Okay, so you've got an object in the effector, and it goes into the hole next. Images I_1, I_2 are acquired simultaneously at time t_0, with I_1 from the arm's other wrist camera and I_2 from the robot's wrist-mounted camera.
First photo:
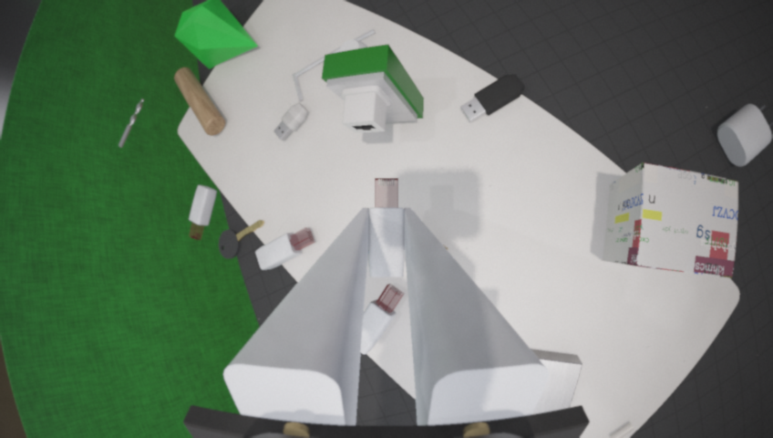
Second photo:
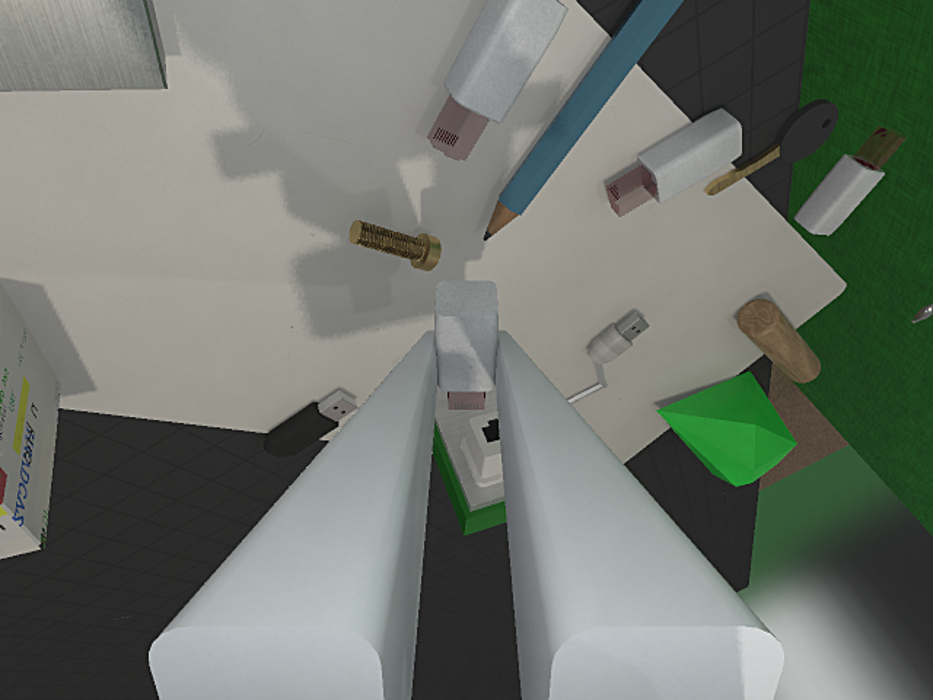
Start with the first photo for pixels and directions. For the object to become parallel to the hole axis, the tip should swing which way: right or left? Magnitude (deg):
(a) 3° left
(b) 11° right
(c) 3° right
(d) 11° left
c
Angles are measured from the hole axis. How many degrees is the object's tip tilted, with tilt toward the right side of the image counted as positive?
-3°
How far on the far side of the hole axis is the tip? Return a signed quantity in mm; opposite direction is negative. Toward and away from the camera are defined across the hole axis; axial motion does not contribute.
-9
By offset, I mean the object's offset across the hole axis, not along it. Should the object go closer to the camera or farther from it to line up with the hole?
Farther
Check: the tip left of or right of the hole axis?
Right
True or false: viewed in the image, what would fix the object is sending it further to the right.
False
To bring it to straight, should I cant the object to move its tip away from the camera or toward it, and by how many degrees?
Tip toward the camera, 2°
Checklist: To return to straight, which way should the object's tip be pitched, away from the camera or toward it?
The tip should be pitched 2° toward the camera.
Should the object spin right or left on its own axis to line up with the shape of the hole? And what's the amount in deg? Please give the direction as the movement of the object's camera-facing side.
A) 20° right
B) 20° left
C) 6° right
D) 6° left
B
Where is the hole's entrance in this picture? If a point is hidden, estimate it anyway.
[363, 127]
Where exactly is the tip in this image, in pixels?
[386, 179]
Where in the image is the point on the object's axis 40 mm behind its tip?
[386, 259]
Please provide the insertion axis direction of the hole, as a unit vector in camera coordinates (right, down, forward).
[0.06, -1.00, 0.06]
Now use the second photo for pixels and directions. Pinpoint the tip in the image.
[466, 401]
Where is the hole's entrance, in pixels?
[499, 431]
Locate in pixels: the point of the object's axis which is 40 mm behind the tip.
[466, 318]
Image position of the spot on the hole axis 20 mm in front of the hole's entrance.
[505, 399]
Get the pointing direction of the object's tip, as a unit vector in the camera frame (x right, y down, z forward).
[0.00, 0.63, 0.77]
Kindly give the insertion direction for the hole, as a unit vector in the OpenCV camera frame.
[-0.06, 0.65, 0.75]
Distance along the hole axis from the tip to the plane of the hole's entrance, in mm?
29 mm
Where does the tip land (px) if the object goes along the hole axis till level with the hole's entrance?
[461, 448]
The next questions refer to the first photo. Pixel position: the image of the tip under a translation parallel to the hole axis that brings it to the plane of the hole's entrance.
[389, 123]
